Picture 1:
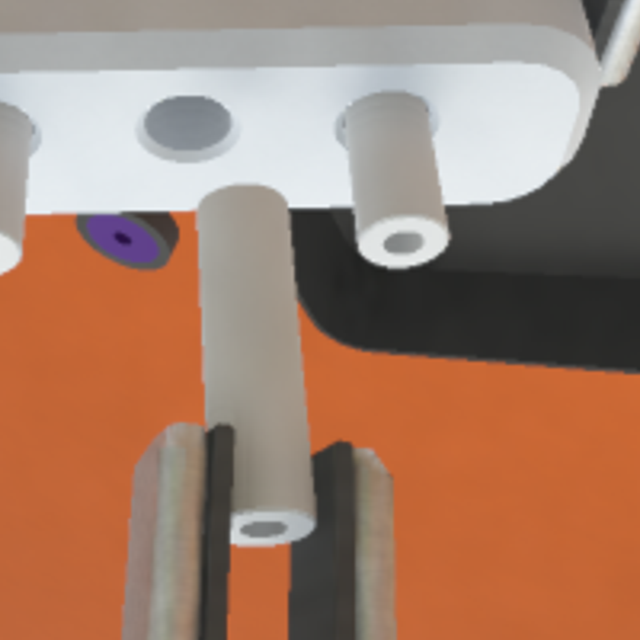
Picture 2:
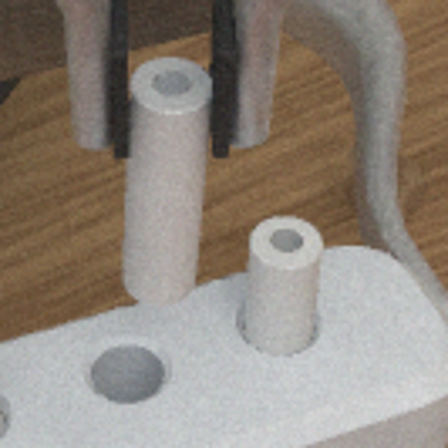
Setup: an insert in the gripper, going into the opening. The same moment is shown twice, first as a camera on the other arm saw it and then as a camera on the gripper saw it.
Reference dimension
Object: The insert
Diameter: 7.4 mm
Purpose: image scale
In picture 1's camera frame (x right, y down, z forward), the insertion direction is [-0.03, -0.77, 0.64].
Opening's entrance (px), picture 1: (188, 130)
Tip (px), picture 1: (242, 209)
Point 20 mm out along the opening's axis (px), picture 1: (192, 329)
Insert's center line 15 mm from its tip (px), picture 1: (253, 379)
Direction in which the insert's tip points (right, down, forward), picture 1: [-0.05, -0.81, 0.59]
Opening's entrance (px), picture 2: (127, 368)
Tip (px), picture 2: (159, 277)
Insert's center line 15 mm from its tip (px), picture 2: (165, 173)
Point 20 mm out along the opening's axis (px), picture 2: (125, 231)
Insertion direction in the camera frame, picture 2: [-0.01, 0.76, 0.65]
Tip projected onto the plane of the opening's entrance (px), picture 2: (158, 343)
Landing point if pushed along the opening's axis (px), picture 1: (237, 114)
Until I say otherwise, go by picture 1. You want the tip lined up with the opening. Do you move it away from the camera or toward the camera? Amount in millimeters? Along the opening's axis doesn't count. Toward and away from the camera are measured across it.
1.9 mm away
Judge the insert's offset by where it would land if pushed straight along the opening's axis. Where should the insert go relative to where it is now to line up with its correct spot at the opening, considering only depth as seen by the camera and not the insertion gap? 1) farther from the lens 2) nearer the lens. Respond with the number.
1
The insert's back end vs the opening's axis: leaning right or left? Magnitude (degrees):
1° right
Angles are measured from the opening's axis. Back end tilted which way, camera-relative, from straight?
Away from the camera.
